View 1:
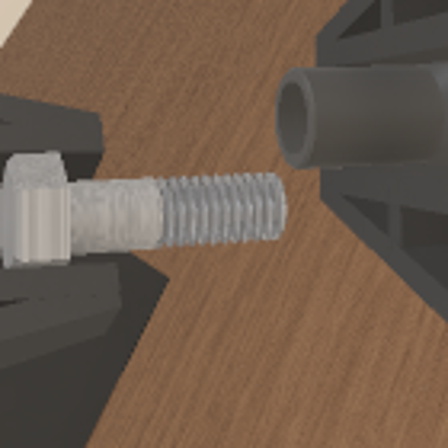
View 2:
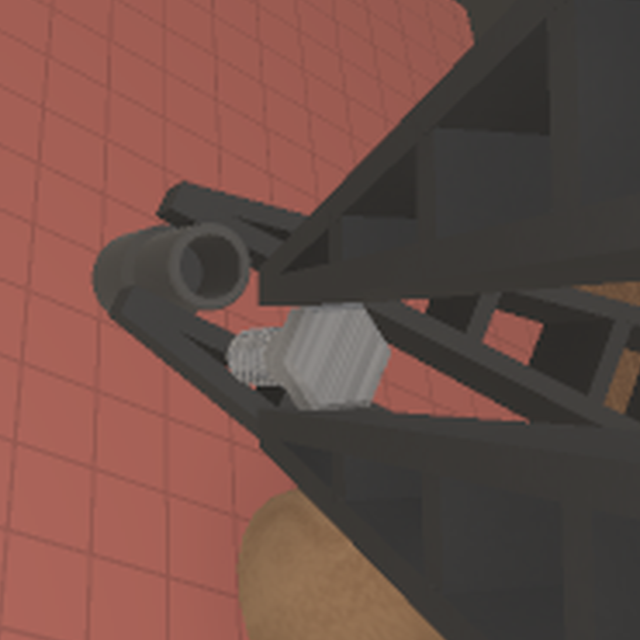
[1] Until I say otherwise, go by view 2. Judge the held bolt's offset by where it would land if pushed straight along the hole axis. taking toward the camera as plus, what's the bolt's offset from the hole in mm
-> -3 mm

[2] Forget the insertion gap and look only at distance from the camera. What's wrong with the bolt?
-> Too far from the camera.

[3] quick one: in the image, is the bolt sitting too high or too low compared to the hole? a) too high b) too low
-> b

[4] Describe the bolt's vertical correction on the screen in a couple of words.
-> Move it up

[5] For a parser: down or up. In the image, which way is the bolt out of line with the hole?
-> down
